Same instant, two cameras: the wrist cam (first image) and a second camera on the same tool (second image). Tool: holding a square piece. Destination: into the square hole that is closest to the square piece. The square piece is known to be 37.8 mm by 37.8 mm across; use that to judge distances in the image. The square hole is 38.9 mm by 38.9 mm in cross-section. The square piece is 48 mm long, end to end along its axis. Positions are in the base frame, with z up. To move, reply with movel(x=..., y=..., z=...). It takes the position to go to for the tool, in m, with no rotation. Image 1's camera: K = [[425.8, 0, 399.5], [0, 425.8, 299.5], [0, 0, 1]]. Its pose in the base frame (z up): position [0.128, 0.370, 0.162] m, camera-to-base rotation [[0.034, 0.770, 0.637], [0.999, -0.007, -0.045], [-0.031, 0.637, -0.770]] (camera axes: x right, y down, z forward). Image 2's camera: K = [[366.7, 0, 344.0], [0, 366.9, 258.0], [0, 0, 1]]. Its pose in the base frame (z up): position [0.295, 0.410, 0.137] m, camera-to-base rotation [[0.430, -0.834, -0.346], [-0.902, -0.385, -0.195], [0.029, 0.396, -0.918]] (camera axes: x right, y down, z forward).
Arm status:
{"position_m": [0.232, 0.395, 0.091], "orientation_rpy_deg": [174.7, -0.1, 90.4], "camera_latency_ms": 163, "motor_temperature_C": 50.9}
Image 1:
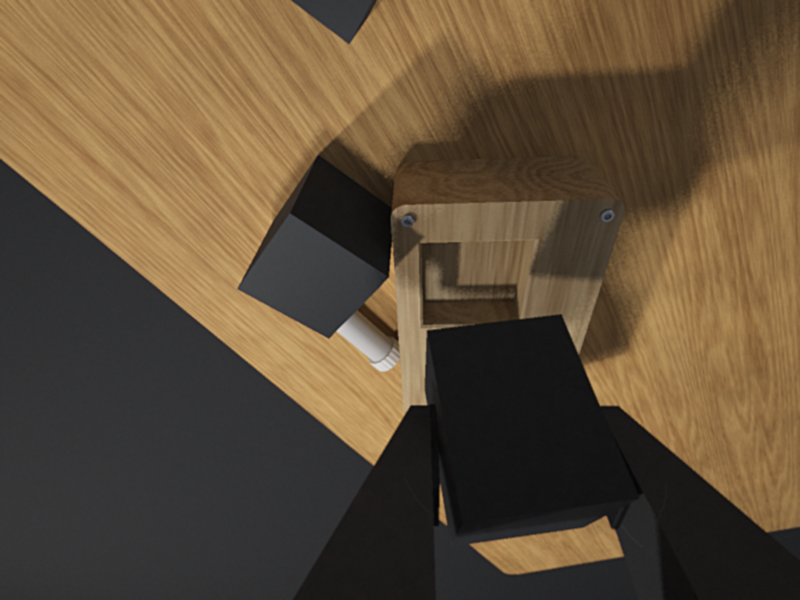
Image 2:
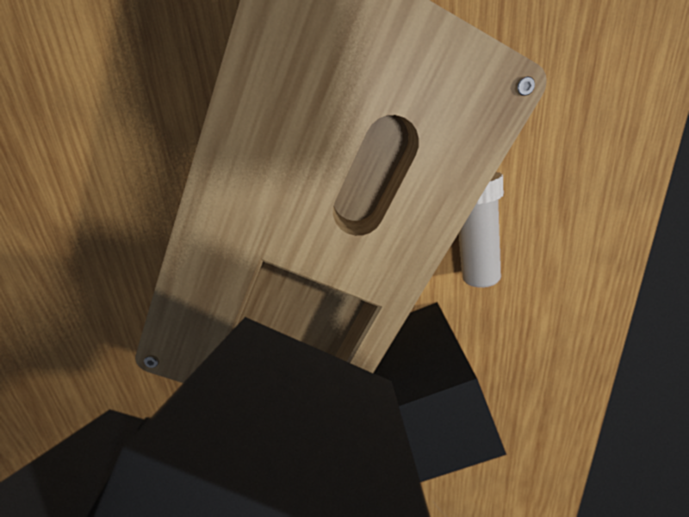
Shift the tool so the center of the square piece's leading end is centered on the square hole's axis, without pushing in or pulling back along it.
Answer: movel(x=0.232, y=0.395, z=0.091)

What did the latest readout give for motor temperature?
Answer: 50.9 C

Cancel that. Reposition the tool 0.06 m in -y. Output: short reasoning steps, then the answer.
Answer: Now at [0.232, 0.395, 0.091]
Move by [0.000, -0.060, 0.000]
x: 0.232 + 0.000 = 0.232
y: 0.395 - 0.060 = 0.335
z: 0.091 + 0.000 = 0.091
=> movel(x=0.232, y=0.335, z=0.091)
